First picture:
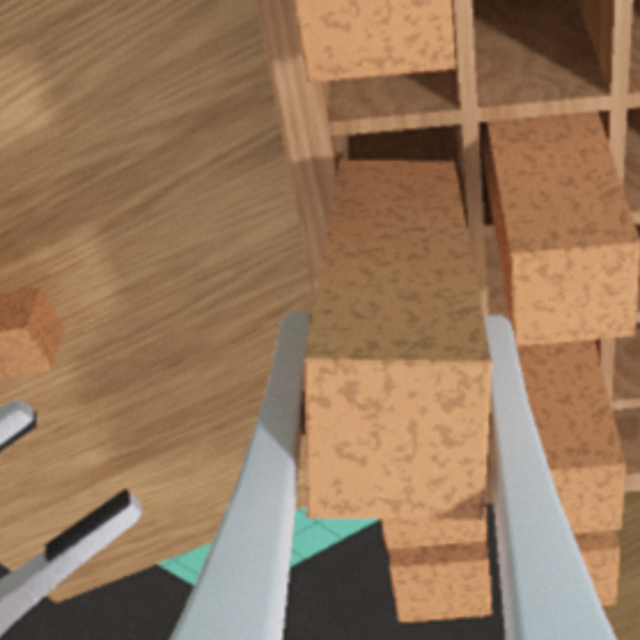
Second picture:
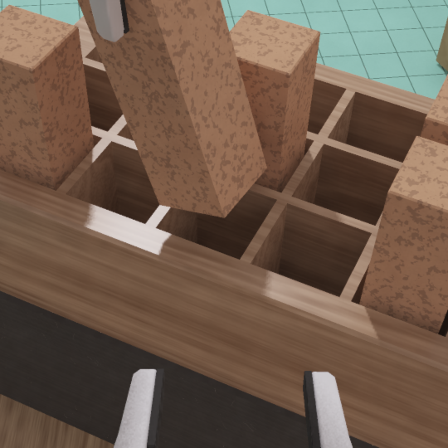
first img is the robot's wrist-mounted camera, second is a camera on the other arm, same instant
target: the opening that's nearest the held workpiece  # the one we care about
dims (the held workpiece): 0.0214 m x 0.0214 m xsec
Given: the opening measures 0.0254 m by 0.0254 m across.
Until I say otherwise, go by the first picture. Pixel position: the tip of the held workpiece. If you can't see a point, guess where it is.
(395, 214)
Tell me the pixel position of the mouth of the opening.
(401, 183)
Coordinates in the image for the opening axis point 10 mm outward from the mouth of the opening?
(403, 213)
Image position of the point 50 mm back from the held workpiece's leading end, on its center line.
(396, 323)
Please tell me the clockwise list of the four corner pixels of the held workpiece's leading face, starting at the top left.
(342, 161), (451, 163), (447, 265), (342, 263)
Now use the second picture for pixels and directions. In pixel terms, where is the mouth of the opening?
(217, 213)
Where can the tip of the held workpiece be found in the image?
(213, 187)
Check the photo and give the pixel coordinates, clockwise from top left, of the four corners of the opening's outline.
(197, 171), (277, 199), (239, 259), (155, 228)
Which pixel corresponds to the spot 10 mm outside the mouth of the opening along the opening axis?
(218, 187)
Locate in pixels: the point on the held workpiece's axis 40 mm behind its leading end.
(167, 50)
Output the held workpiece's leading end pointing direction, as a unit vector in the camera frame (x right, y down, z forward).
[0.25, 0.69, 0.68]
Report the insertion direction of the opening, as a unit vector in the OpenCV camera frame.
[-0.05, 0.60, 0.80]
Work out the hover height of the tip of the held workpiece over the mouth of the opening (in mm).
11 mm
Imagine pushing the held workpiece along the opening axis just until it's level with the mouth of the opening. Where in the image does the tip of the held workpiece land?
(213, 216)
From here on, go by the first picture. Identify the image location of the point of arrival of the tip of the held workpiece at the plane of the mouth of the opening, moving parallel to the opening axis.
(394, 181)
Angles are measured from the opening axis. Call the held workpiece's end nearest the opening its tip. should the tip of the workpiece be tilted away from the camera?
no
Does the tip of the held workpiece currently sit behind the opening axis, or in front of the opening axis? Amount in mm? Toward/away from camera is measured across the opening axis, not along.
in front, 1 mm
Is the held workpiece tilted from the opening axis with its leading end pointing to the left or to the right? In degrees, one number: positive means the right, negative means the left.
1
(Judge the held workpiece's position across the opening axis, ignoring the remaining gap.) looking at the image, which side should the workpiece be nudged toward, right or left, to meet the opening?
right
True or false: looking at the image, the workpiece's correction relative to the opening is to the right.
True
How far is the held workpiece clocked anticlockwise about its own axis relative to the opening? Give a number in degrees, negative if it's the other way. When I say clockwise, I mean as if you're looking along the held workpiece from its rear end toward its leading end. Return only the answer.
-7
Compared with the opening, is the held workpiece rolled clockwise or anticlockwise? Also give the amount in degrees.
clockwise, 7 degrees
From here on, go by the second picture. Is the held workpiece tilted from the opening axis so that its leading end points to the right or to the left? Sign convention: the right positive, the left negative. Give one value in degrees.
17
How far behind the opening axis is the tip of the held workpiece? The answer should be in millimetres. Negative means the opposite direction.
-1
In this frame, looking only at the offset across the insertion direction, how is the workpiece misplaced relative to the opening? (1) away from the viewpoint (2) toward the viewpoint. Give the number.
2
